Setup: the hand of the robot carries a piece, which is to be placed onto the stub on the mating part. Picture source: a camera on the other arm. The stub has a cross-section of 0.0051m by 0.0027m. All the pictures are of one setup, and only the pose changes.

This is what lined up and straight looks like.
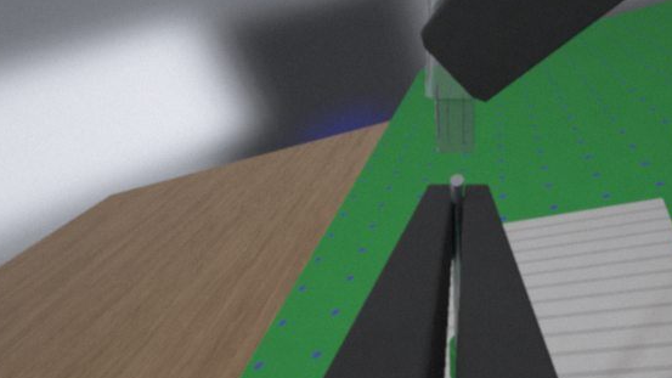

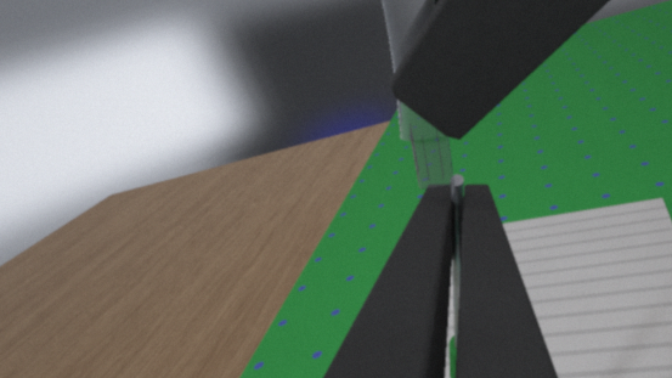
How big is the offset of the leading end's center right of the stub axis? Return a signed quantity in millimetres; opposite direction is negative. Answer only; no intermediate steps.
-4.2
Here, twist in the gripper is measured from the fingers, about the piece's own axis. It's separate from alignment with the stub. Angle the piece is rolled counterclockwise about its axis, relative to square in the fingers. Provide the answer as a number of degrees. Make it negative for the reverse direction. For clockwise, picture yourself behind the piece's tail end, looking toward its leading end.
0
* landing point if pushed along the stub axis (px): (436, 180)

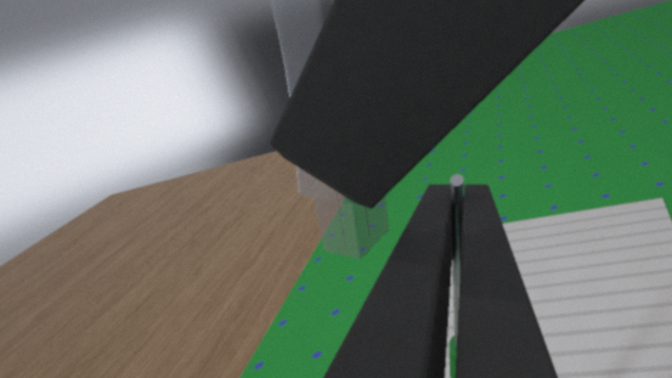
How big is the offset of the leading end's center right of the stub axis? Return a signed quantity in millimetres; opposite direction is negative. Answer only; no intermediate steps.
-18.7
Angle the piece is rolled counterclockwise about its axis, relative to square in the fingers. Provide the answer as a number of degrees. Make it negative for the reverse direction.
-20
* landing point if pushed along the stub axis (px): (358, 242)

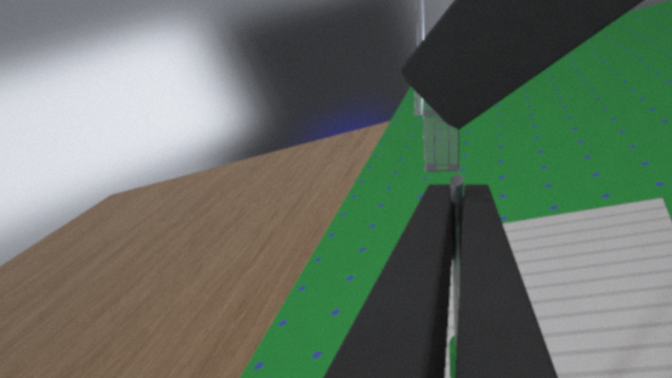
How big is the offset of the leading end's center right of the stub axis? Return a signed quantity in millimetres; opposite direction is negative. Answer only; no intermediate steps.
-3.0
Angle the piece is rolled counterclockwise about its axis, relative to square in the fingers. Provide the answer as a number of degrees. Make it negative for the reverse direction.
10
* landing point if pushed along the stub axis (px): (442, 173)

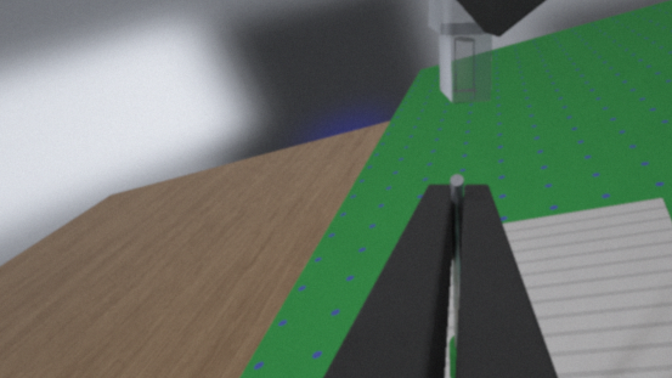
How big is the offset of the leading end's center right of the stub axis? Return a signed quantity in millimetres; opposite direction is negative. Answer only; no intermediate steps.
1.7
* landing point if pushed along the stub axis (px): (465, 187)

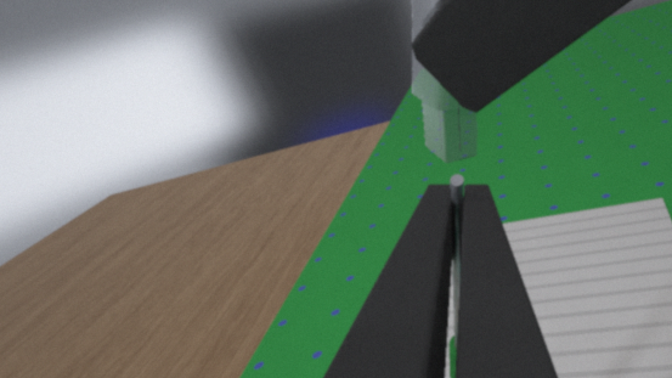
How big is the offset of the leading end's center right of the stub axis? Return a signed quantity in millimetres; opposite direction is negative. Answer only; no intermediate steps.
-1.1
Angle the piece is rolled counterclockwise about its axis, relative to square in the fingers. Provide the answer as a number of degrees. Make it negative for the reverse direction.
30
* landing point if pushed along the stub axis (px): (451, 179)

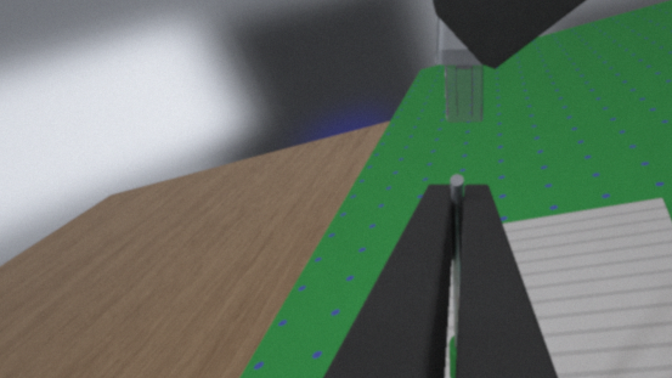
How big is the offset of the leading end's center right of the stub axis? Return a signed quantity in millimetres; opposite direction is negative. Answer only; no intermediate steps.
1.7
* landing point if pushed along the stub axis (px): (465, 170)

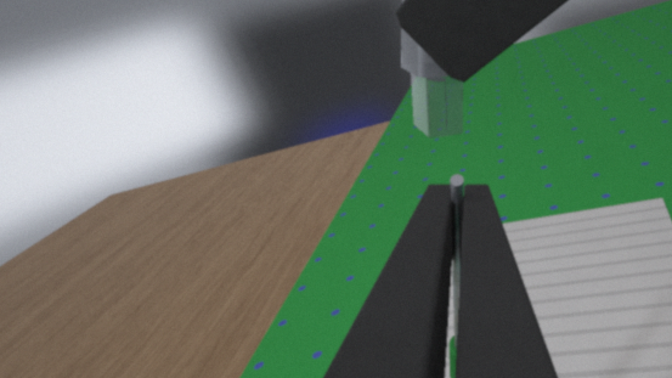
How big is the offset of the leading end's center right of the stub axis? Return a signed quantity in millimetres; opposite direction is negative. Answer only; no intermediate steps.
-3.5
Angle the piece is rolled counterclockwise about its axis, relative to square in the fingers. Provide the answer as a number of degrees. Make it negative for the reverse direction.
23
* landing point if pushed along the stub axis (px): (439, 180)
